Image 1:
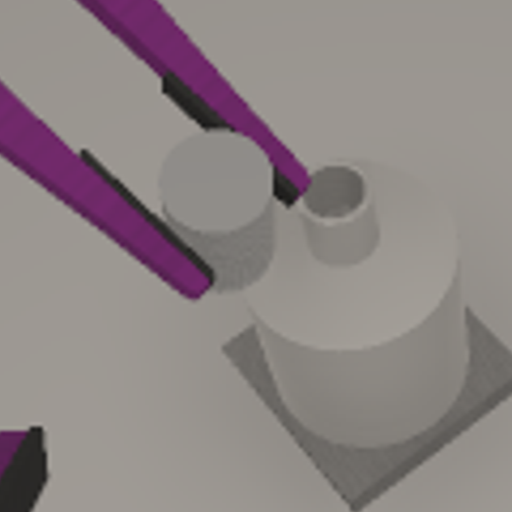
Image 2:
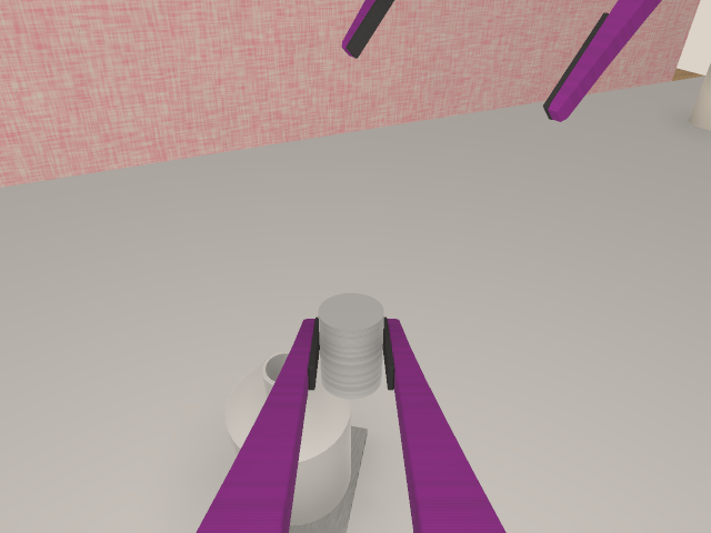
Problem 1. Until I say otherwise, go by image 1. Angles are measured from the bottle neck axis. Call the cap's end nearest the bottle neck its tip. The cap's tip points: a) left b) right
a
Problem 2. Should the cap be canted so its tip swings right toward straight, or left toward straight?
Right
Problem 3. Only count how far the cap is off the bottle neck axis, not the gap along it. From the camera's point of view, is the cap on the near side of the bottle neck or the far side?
The near side.
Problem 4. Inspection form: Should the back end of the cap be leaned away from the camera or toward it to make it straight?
The back end should be leaned 9.4° away from the camera.
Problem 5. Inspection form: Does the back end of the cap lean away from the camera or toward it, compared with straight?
The back end leans 9.4° toward the camera.
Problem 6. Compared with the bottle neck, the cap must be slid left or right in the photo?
Right
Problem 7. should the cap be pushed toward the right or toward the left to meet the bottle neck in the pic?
toward the right
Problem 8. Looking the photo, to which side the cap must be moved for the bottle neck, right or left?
Right
